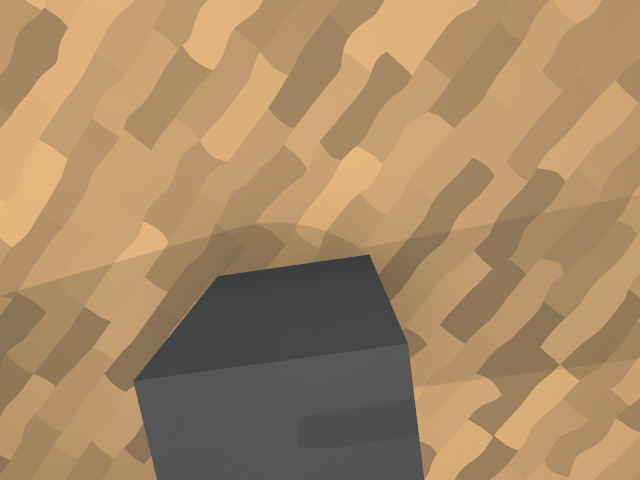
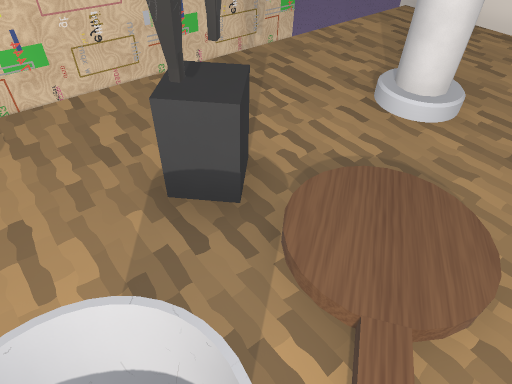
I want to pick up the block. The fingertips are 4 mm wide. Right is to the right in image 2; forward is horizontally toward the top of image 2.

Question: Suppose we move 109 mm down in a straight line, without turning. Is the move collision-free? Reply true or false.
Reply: false
